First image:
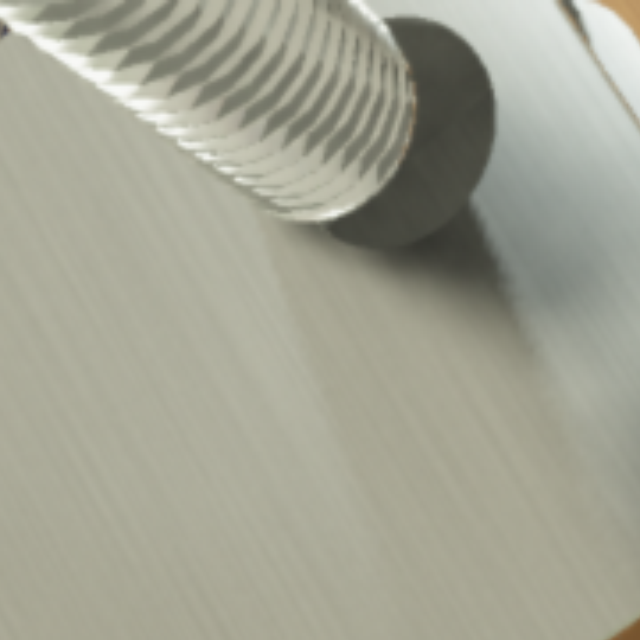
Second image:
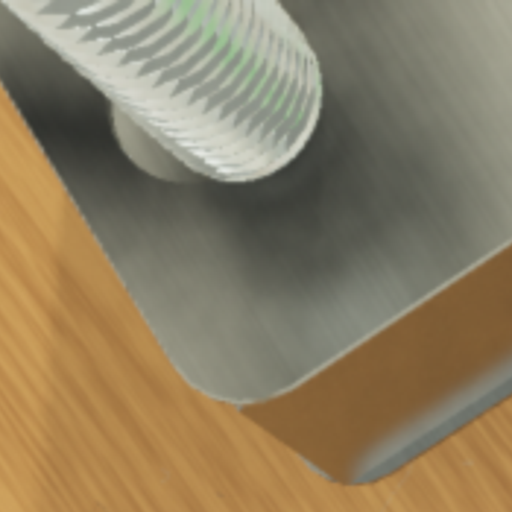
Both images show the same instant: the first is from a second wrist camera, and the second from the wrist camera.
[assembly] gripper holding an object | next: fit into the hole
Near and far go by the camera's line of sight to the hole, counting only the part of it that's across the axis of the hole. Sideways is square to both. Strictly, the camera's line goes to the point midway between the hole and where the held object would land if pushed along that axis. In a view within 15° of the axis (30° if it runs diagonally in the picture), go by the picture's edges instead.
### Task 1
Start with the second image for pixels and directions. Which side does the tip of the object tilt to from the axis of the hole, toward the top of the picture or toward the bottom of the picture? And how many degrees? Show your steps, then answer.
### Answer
Tip at (242, 98)
20 mm back along its center line: (181, 34)
If it were straight, that would be at (192, 29)
The difference has a component of 3.5 px toward the bottom of the picture
At about 9.61 px/mm, that's 3.5 / 9.61 = 0.4 mm
Its rear end leans asin(0.4 / 20) = 1° that way, so its tip points toward the top of the picture
Final answer: Up, 1 degree
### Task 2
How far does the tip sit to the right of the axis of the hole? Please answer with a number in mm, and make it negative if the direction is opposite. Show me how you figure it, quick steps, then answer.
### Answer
Tip at (242, 98), hole at (192, 93)
Gap along the axis ≈ 1.6 mm
Pushed straight in, it lands at (245, 103)
Its miss has a component of 52.8 px to the right
Scale that way ≈ 8.38 px/mm
Offset = 52.8 / 8.38 = 6.3 mm
Final answer: 6.3
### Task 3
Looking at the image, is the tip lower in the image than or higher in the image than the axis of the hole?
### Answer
Lower
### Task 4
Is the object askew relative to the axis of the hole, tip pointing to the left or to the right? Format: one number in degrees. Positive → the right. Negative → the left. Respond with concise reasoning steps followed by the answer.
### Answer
Tip at (242, 98)
20 mm back along its center line: (181, 34)
If it were straight, that would be at (192, 29)
The difference has a component of 10.8 px to the left
At about 9.35 px/mm, that's 10.8 / 9.35 = 1.2 mm
Its rear end leans asin(1.2 / 20) = 3° that way, so its tip points to the right
Final answer: 3
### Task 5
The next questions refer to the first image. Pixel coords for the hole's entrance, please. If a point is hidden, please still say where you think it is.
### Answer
(389, 132)
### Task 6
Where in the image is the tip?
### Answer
(319, 119)
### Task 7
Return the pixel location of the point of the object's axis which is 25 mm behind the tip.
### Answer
(201, 16)
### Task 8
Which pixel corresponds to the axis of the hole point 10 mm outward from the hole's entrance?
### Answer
(342, 97)
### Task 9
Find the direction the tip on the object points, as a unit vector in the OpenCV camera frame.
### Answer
[0.36, 0.01, 0.93]
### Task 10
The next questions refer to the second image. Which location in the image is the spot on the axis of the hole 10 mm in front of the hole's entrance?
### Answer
(167, 60)
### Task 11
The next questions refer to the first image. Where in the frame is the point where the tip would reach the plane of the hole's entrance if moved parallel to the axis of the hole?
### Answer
(327, 125)
